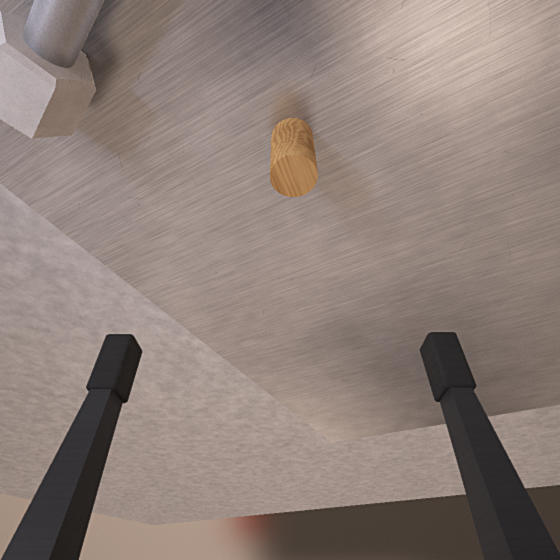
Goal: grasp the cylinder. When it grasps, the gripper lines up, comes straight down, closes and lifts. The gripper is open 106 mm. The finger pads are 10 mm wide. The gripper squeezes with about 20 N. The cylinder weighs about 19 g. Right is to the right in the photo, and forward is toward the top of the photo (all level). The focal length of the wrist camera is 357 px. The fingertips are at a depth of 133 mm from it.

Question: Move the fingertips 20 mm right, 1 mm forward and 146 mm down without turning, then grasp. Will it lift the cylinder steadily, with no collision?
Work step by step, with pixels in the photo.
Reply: Open fingertips: (230, 148) and (394, 146)
Their height above the table: 20 mm
Way in: clear.
The fingers overlap it by 28 mm from their tips.
Width at the pads: 28 mm
Once gripped, the pads press on it head-on.
Weight: about 19 g
Center of mass: (292, 156), 4 mm horizontally from the middle of where it's gripped
The pads can hold that.
Answer: Yes
